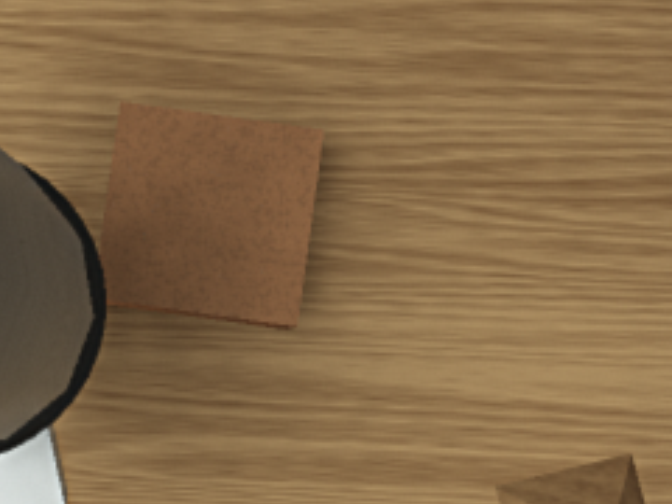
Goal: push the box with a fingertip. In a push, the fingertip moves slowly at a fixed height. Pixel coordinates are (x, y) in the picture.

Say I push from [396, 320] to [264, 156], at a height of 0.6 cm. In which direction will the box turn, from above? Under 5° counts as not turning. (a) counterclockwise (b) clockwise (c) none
a
